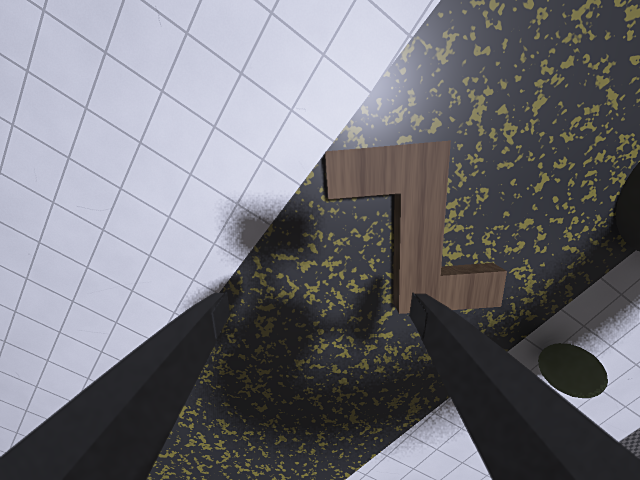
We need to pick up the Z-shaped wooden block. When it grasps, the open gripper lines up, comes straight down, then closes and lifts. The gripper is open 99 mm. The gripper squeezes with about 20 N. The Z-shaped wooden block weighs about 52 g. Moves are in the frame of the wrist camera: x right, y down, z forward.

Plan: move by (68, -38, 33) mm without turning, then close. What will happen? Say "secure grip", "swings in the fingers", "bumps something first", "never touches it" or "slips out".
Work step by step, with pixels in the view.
Open fingertips: (347, 235) and (493, 235)
Their height above the table: 10 mm
Way in: clear.
The fingers overlap it by 5 mm from their tips.
Width at the pads: 29 mm
Once gripped, the pads press on it about 5° from head-on.
Weight: about 52 g
Center of mass: (417, 233), 1 mm horizontally from the middle of where it's gripped
The pads can hold that.
Answer: secure grip

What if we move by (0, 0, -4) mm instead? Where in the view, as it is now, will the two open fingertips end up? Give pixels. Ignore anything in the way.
(226, 305) and (413, 306)
